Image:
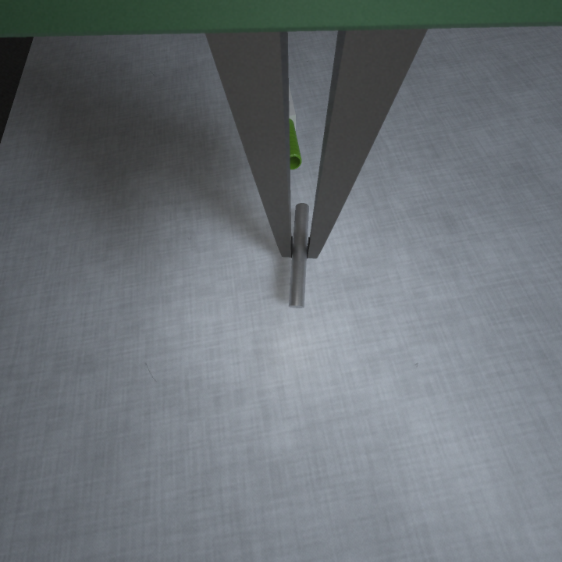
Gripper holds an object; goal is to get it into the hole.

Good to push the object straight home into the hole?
Not yet. Tilt the object's back end 12° right, pivoting on its tip. Then guide it straight in.

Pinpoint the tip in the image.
(302, 207)

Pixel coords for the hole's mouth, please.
(293, 162)

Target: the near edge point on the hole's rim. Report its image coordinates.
(291, 156)

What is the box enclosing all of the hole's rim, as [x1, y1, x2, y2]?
[286, 156, 300, 168]

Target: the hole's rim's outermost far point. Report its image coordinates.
(294, 168)

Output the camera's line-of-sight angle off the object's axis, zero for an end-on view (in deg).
54

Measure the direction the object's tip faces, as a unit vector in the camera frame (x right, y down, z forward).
[0.07, -0.96, 0.27]

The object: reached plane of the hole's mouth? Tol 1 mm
no

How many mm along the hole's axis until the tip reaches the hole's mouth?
38.2 mm

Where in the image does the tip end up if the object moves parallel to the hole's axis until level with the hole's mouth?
(293, 162)
